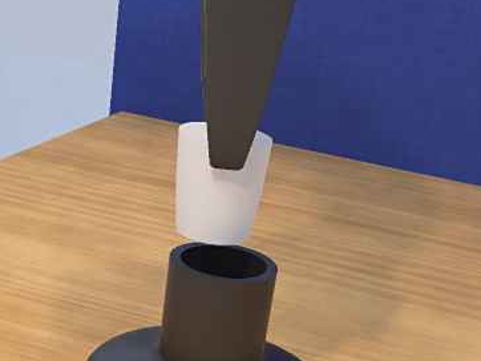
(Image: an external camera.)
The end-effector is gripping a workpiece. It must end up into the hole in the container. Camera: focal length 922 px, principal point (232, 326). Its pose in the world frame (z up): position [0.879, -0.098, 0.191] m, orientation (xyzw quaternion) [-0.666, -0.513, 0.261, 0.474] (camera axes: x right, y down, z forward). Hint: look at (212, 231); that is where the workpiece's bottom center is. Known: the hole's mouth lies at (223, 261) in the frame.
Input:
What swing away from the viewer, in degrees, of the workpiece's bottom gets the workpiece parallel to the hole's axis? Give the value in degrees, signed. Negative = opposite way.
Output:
0

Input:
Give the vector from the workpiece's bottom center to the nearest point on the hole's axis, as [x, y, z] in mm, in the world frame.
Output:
[10.7, 1.2, 0.0]

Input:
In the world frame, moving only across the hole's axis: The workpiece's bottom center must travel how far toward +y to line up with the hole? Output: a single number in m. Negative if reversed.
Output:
+0.0012

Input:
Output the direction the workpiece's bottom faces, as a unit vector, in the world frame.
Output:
[0.00, 0.00, -1.00]

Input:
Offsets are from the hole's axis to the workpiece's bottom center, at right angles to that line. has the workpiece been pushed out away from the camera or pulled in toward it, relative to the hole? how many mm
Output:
pushed out away from the camera, 9.5 mm

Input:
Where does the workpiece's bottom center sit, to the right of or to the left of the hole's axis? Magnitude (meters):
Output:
0.0051 m left

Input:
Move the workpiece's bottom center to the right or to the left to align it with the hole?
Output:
right
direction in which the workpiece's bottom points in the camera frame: [-0.14, 0.90, 0.41]
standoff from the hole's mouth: 0.0062 m
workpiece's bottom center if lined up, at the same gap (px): (226, 243)
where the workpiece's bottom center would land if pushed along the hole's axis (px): (210, 249)
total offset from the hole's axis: 0.0108 m
